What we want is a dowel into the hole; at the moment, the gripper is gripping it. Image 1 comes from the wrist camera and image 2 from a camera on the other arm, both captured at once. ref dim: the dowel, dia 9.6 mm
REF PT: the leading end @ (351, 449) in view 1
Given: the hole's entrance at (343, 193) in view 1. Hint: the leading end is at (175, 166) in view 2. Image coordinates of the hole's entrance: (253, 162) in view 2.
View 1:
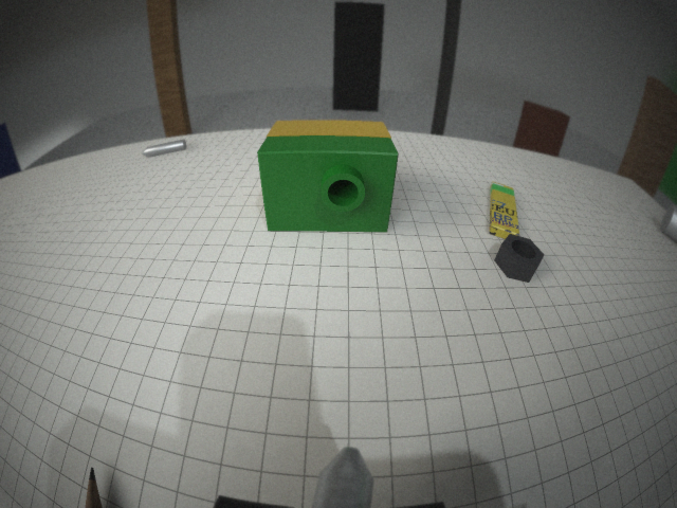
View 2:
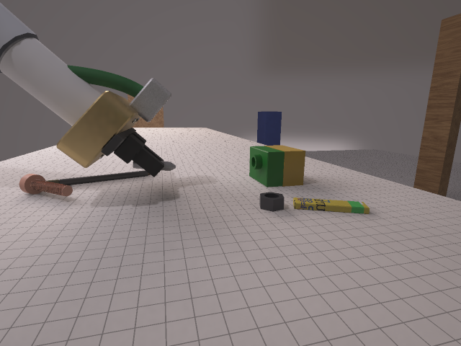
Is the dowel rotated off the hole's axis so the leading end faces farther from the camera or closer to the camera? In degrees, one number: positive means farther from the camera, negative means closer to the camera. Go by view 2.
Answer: -9

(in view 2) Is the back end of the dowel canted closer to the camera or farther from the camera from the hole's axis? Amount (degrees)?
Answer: 9 degrees farther

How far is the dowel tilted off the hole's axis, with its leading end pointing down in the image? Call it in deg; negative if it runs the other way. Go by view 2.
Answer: 7

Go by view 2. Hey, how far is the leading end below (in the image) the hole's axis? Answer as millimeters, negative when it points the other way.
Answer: 1.7

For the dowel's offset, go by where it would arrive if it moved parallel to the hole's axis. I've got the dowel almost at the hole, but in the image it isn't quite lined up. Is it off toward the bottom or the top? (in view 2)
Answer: bottom

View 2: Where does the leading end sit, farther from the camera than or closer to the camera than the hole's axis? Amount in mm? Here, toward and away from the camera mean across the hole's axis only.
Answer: 0.4 mm farther
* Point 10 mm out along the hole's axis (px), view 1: (343, 207)
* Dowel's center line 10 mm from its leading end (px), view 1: (342, 499)
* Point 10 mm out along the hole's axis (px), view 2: (245, 162)
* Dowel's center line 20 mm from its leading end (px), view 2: (156, 165)
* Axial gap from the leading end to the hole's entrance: 86.4 mm
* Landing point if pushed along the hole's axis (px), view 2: (253, 163)
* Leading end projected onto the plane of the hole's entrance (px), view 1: (342, 197)
